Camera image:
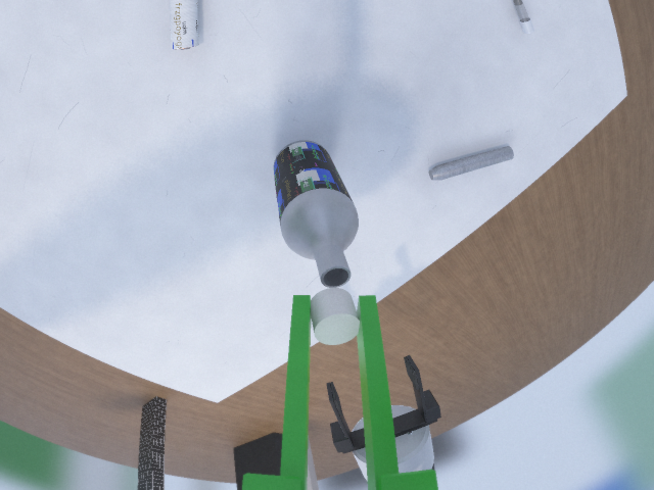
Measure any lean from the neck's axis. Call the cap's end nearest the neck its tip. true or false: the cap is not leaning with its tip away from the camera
false
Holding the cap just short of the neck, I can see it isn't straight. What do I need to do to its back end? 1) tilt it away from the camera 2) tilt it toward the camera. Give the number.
1
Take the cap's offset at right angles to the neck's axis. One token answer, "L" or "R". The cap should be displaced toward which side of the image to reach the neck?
R
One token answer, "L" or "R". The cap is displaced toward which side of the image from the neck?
L
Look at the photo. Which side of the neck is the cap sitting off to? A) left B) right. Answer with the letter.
A
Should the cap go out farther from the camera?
No
